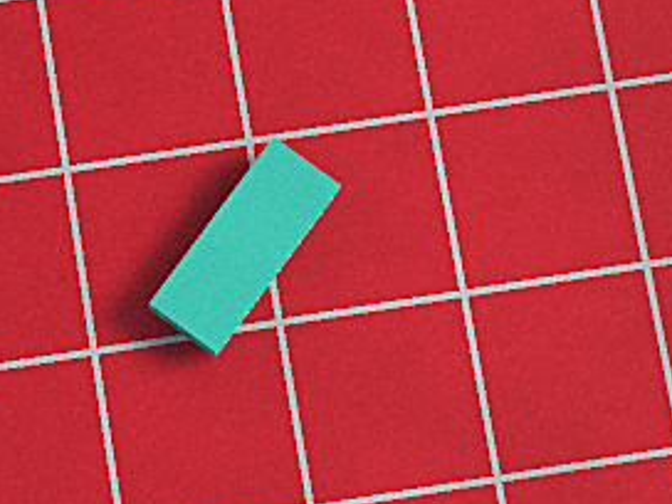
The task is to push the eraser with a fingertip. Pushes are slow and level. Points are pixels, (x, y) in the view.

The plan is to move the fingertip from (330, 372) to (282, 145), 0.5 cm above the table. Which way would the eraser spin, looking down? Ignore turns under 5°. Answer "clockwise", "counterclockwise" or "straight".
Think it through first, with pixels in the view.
In the view, it goes mostly up.
The center of mass is at (243, 249).
The push's line passes right of the center of mass.
Pushing up, right of the center of mass, turns it counterclockwise.
Answer: counterclockwise
